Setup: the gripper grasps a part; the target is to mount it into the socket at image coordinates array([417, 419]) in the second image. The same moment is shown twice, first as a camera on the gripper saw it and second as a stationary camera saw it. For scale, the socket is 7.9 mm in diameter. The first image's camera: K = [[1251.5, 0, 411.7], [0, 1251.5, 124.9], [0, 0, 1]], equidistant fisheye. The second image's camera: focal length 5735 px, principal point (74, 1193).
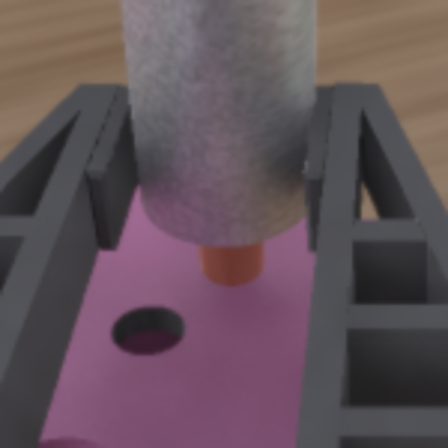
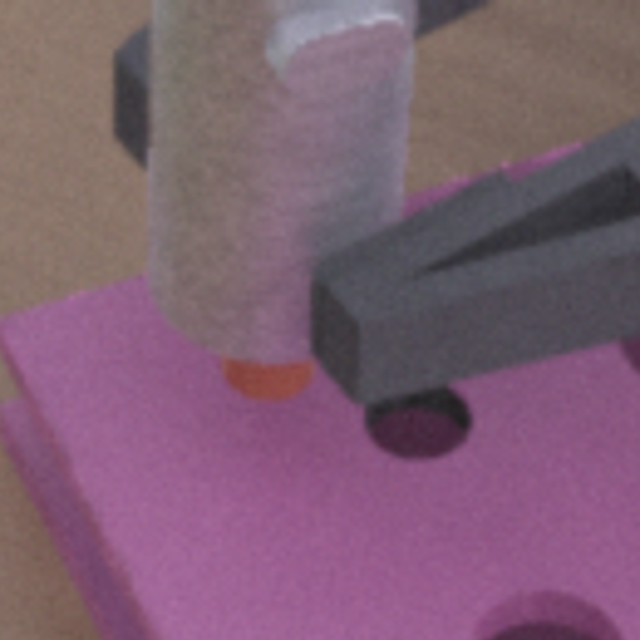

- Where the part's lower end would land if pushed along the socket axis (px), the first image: (234, 285)
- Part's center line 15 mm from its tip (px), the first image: (225, 150)
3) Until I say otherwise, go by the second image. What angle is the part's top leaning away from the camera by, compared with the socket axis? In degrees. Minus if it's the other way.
2.2
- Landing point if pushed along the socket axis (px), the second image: (267, 392)
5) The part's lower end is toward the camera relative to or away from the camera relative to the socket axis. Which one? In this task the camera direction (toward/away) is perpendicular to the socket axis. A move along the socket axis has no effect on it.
Away
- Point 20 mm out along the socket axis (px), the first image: (125, 171)
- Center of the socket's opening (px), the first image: (148, 330)
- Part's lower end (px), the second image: (267, 367)
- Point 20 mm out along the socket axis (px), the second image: (430, 231)
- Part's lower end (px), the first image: (232, 266)
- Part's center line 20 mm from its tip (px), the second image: (276, 169)
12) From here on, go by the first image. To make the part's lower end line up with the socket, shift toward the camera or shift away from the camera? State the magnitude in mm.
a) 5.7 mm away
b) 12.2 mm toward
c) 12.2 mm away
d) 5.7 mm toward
d
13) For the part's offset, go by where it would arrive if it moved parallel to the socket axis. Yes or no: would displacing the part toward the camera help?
Yes
